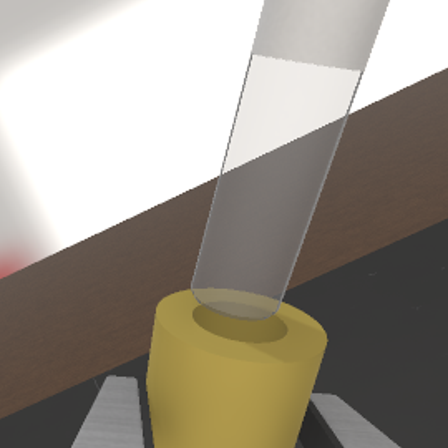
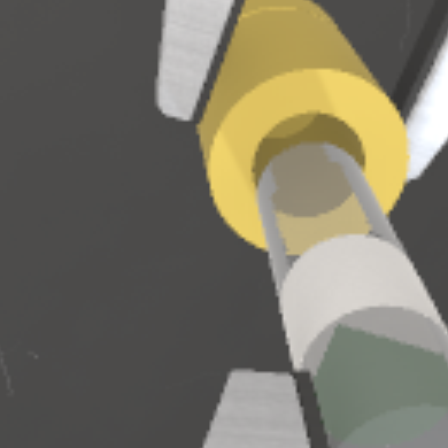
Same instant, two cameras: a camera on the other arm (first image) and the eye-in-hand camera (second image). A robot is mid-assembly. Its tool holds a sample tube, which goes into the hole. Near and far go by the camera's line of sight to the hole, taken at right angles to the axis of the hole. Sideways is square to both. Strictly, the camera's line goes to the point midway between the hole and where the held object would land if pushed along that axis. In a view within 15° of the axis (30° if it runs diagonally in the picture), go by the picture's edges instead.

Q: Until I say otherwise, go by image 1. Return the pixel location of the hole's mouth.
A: (239, 320)
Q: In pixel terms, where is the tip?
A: (232, 301)
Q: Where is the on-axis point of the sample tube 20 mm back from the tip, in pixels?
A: (269, 181)
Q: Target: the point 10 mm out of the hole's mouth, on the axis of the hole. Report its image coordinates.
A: (251, 262)
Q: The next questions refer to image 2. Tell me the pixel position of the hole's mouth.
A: (308, 166)
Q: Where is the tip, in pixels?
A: (310, 191)
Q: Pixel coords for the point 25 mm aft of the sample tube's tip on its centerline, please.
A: (335, 260)
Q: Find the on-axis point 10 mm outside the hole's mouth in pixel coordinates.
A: (320, 194)
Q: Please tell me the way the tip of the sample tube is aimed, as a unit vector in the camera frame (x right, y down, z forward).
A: [0.07, -0.41, 0.91]
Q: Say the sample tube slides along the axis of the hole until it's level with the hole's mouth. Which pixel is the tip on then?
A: (307, 185)
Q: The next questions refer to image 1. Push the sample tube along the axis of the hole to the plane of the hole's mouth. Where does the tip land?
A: (230, 313)
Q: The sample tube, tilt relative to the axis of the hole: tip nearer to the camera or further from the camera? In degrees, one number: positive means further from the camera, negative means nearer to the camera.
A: 2
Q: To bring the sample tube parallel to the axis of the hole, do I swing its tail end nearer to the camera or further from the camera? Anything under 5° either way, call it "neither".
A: neither
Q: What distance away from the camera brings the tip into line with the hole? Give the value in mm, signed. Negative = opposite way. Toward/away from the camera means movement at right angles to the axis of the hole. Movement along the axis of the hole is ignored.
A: -2.4
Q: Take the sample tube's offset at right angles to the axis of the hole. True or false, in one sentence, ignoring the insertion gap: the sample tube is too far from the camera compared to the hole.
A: True, it is too far from the camera.
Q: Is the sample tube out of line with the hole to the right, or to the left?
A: left
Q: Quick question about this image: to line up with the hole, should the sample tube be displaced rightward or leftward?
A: It should be displaced rightward.
